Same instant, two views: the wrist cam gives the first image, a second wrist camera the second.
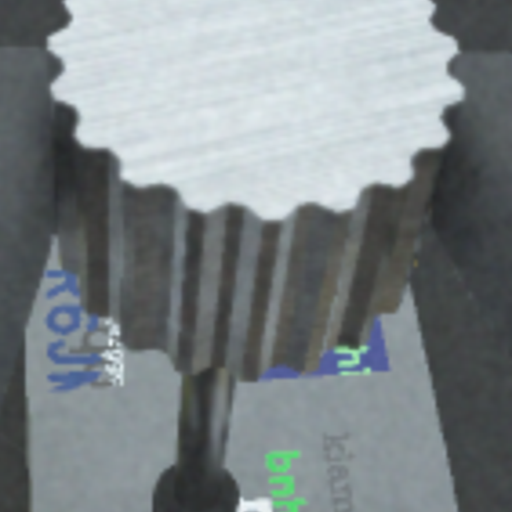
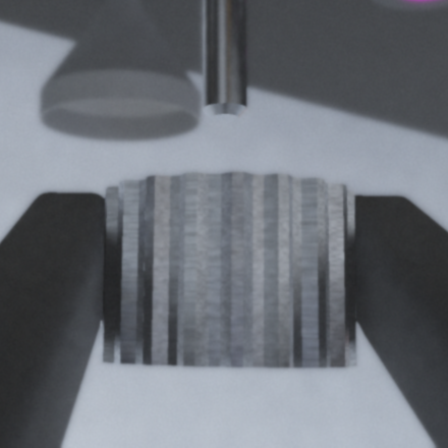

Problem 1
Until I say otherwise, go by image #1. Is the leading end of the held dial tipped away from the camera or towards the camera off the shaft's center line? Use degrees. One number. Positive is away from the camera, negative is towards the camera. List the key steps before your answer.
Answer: If it were straight, the held dial would be seen about 37° from end-on
It's seen about 38° from end-on
Its tail end leans 38 - 37 = 1° away from the camera, so its leading end points towards the camera
Final answer: -1

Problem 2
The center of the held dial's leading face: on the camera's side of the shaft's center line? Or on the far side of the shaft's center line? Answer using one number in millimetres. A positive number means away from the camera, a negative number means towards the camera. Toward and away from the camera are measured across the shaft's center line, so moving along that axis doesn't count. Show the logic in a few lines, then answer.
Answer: Image #1: leading end at x=237, y=228, shaft at x=222, y=235
Image #2: leading end at x=228, y=194, shaft at x=224, y=117
Let g be the gap along the axis, d the offset away from image #1's camera, and s the offset to the right in image #1
s ≈ 1.1 mm
In image #1 it looks 0.7 mm out along the axis: 0.59 g + 0.81 d - 0.01 s = 0.7
In image #2 it looks 8.9 mm out along the axis: 0.96 g + 0.26 d - 0.05 s = 8.9
Solving: g = 11.3 mm, d = -7.4 mm
Final answer: -7.4
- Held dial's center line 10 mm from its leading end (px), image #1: x=246, y=146
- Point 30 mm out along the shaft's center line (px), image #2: x=225, y=356
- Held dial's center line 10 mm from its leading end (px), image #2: x=227, y=279
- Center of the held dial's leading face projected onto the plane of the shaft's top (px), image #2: x=227, y=100
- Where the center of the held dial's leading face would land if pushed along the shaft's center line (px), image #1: x=228, y=305

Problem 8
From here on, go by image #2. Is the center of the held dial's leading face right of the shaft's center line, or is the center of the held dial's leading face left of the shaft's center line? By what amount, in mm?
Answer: 0.4 mm right

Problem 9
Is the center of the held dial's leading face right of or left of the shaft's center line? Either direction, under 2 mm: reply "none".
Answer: none

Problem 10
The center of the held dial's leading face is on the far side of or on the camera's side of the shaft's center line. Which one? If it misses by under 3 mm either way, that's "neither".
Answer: Camera's side

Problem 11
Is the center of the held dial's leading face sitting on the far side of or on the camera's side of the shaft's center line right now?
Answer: Camera's side
